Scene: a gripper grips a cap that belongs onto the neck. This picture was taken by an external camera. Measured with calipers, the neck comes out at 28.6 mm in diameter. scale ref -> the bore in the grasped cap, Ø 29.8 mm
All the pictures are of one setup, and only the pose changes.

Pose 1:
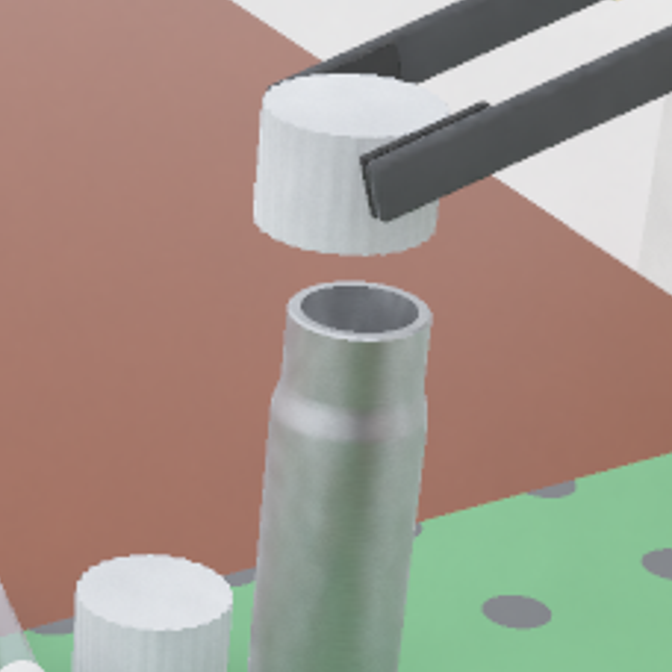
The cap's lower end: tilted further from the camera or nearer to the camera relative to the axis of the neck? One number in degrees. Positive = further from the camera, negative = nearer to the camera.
0

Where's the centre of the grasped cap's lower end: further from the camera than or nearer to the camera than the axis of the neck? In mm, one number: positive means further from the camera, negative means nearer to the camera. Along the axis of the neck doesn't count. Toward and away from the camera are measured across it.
2.2

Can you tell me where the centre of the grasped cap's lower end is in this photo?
[344, 220]

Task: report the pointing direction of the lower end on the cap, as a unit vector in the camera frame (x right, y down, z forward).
[-0.01, 0.84, 0.55]

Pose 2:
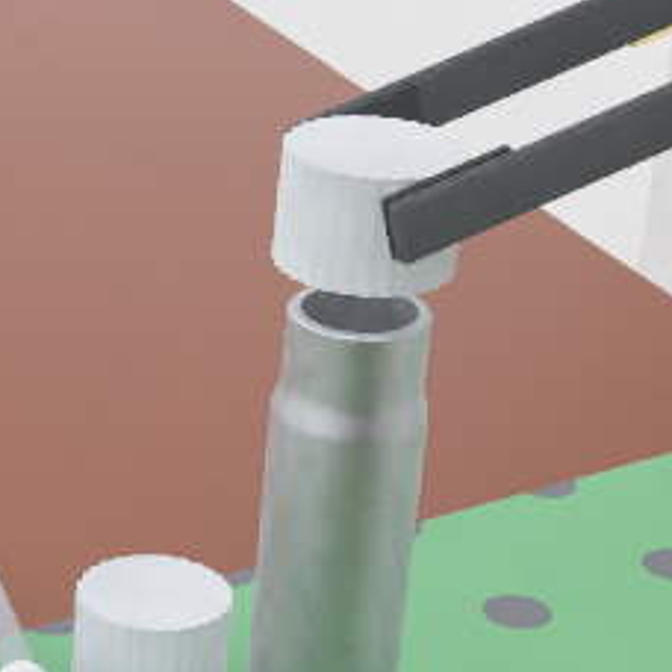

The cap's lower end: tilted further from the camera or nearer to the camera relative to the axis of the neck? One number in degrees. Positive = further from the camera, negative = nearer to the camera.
-1

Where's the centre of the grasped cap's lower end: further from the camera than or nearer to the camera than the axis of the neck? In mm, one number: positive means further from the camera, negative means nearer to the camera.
-2.3

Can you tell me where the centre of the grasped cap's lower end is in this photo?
[363, 262]

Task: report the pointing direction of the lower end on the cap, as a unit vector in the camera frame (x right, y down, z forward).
[-0.03, 0.84, 0.54]

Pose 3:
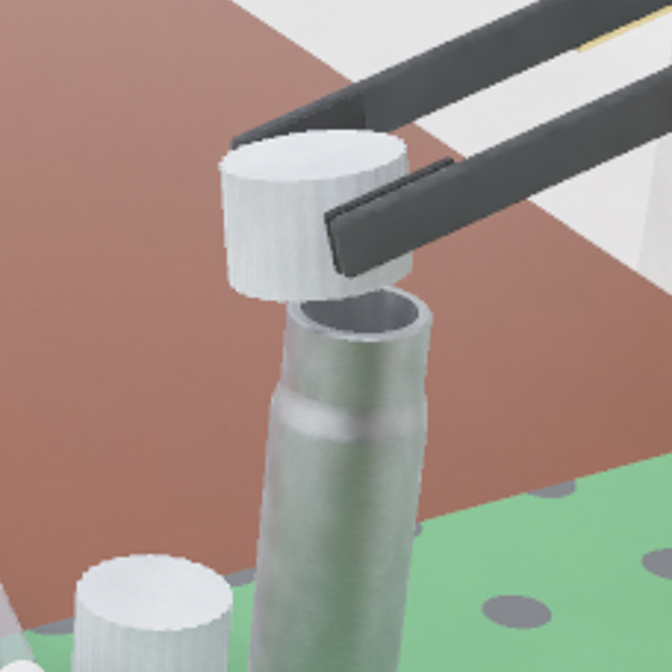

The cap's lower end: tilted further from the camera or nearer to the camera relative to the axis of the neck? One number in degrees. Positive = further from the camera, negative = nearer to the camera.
-5

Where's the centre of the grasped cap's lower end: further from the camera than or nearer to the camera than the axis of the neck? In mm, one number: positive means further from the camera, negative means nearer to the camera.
-5.3

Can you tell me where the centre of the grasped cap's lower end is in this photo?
[320, 272]

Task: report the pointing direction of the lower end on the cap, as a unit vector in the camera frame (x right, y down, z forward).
[0.12, 0.88, 0.45]

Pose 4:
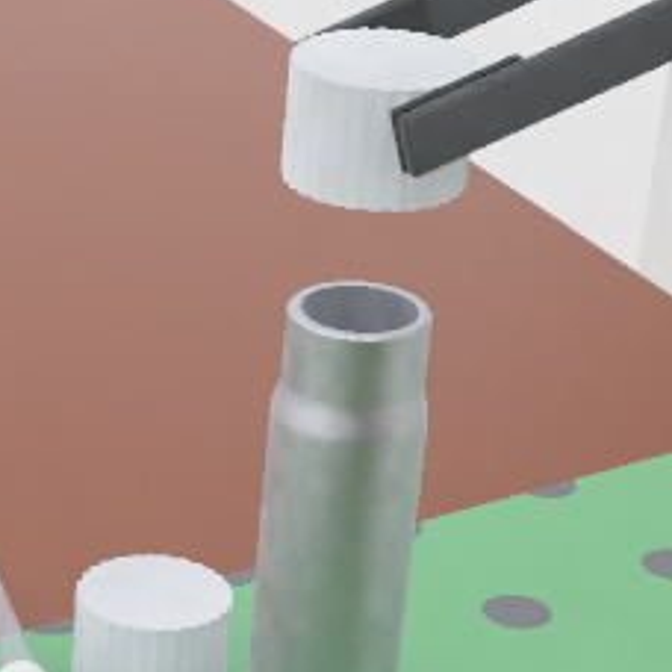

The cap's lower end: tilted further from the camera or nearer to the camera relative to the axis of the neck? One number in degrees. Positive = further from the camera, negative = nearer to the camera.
0

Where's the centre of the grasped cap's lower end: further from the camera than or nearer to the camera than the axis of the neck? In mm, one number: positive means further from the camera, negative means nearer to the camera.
0.0

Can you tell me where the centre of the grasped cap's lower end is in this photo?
[373, 177]

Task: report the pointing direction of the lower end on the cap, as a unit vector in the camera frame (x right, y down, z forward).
[-0.01, 0.84, 0.55]

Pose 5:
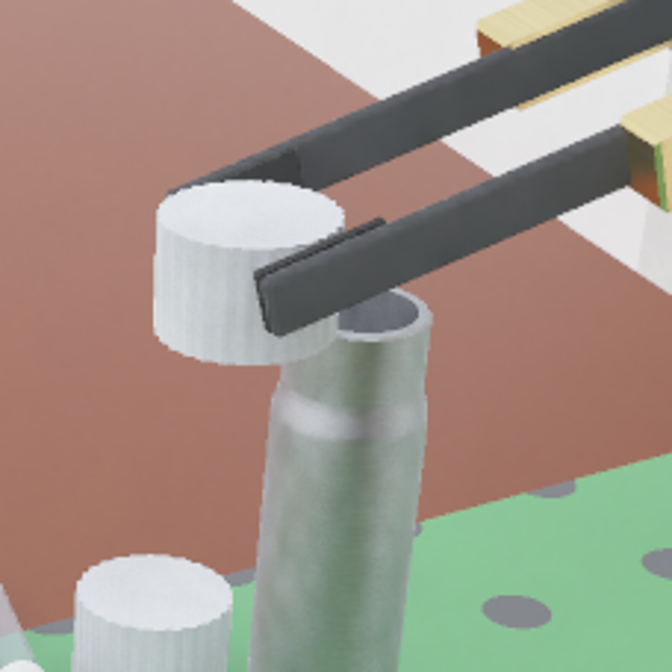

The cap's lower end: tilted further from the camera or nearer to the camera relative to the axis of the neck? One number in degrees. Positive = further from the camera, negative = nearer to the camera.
0

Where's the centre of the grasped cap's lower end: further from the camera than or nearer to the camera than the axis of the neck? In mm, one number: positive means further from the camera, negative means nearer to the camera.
-15.0

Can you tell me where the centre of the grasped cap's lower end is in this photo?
[244, 328]

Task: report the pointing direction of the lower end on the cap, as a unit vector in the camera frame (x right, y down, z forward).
[0.01, 0.84, 0.54]

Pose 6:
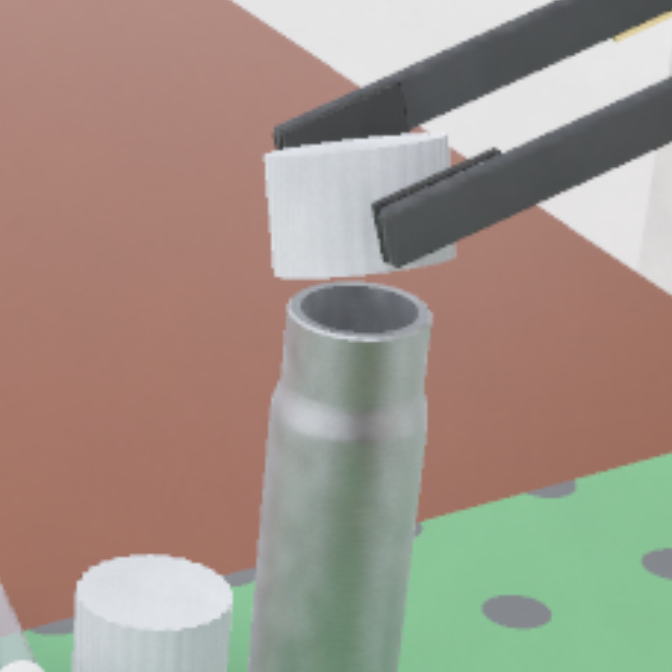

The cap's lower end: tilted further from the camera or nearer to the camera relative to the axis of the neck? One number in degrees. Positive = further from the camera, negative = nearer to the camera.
-16

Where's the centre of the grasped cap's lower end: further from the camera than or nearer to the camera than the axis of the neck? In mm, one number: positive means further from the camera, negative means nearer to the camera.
2.2

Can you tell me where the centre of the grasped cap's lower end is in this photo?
[364, 265]

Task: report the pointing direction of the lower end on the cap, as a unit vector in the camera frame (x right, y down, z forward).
[0.12, 0.96, 0.27]

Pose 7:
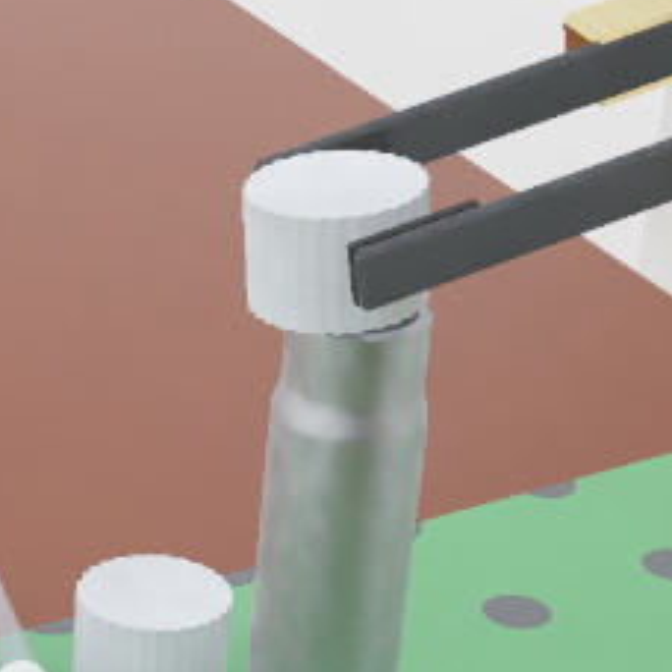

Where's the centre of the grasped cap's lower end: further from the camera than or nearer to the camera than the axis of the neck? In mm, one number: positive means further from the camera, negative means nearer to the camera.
-4.6

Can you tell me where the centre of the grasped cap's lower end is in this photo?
[338, 297]

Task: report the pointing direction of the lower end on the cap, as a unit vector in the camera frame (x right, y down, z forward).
[0.10, 0.84, 0.54]
